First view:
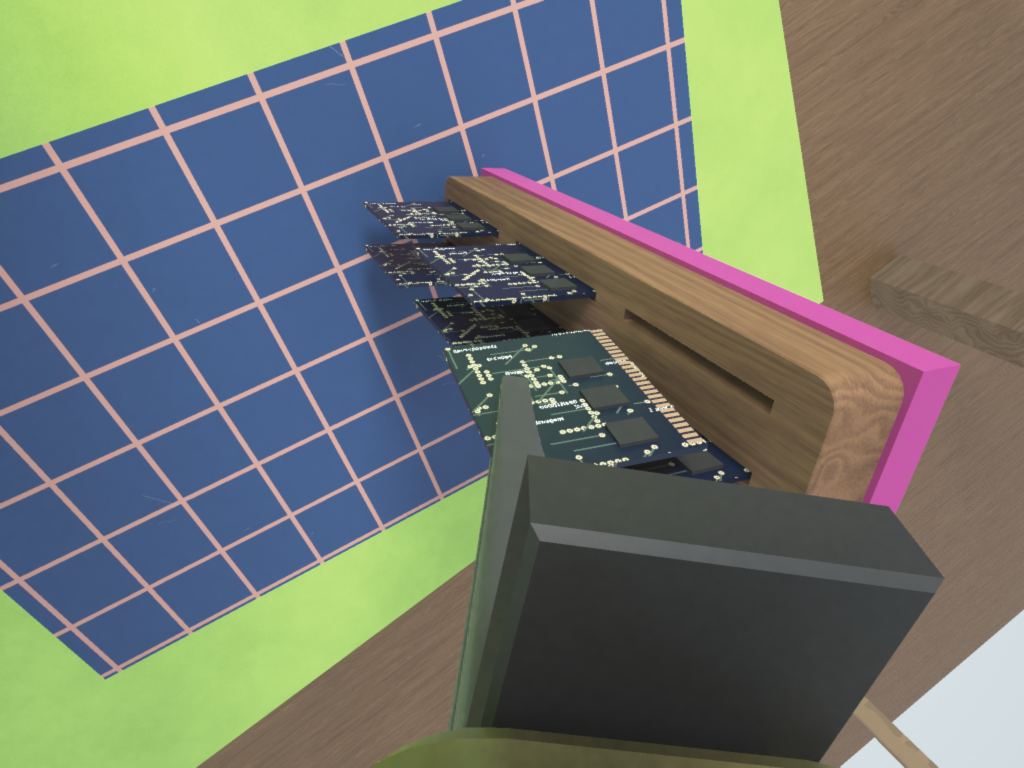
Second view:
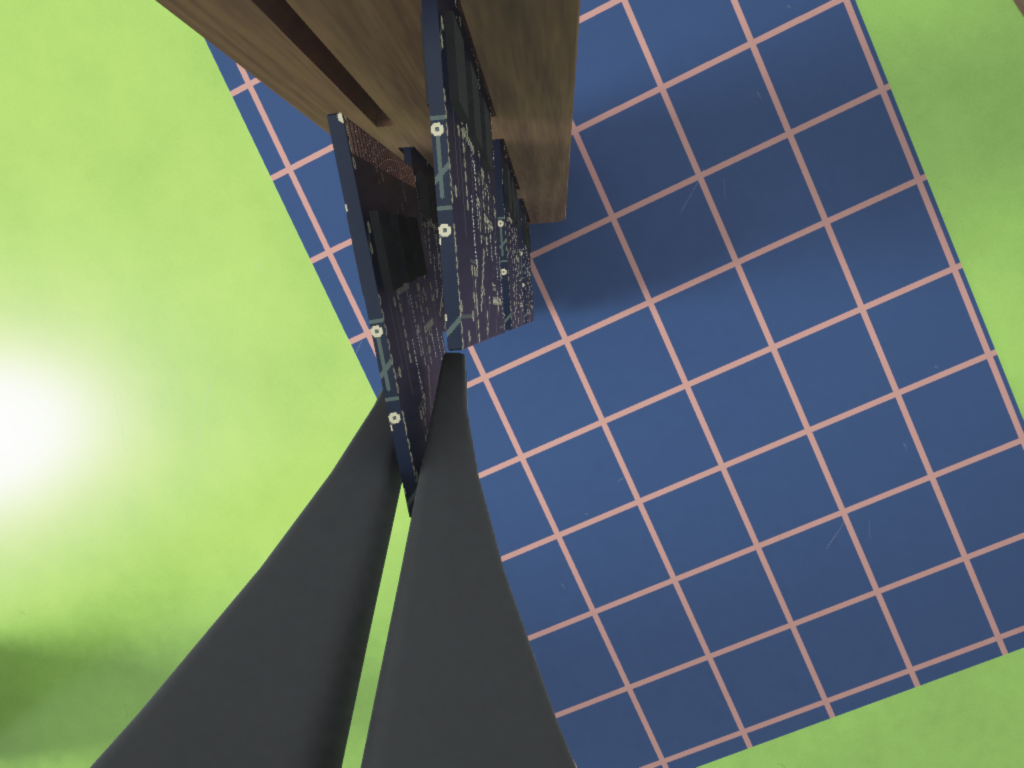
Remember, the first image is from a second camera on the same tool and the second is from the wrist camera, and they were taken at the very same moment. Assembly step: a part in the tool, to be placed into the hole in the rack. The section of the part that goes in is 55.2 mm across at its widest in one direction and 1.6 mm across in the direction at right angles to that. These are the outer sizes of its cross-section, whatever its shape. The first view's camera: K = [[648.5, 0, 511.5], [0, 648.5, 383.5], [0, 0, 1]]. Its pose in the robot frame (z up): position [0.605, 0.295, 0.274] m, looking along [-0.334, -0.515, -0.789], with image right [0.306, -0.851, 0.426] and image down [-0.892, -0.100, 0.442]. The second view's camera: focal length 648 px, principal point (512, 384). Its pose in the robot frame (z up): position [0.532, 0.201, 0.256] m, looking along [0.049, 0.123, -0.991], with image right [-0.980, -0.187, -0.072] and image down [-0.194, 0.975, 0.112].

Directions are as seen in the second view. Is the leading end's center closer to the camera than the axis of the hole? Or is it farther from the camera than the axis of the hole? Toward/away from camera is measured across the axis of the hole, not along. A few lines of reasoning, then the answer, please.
The second view: leading end at (381, 147), hole at (334, 70)
The first view: leading end at (647, 381), hole at (688, 354)
Let g be the gap along the axis, d the offset away from the second view's camera, and s the offset to the right in the second view
s ≈ 5.8 mm
In the second view it looks 10.0 mm out along the axis: 0.94 g + 0.34 d - 0.01 s = 10.0
In the first view it looks 5.2 mm across the axis (down is positive): -0.71 d + 0.7 s = 5.2
Solving: g = 11.3 mm, d = -1.6 mm
Final answer: Closer

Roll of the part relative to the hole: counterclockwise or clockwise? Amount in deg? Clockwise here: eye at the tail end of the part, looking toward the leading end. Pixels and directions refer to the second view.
Clockwise, 4°

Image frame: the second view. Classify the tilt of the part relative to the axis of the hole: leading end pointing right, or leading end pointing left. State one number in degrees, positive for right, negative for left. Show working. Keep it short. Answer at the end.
Leading end at (381, 147)
30 mm back along its center line: (419, 348)
If it were straight, that would be at (398, 353)
The difference has a component of 21.9 px right
At about 6.59 px/mm, that's 21.9 / 6.59 = 3.3 mm
Its tail end leans asin(3.3 / 30) = 6° that way, so its leading end points left
Final answer: -6

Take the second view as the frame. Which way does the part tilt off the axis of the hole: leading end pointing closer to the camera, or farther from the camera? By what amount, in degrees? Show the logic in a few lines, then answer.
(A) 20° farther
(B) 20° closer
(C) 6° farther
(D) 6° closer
If it were straight, the part would be seen about 76° from end-on
It's seen about 82° from end-on
Its tail end leans 82 - 76 = 6° farther from the camera, so its leading end points closer to the camera
Final answer: D

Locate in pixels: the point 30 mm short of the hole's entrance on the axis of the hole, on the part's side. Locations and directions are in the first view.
(586, 368)

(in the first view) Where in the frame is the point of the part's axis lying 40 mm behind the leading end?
(494, 405)

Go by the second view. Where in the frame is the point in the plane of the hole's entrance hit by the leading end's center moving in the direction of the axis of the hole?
(374, 66)

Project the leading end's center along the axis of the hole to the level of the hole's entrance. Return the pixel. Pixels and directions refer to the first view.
(683, 375)
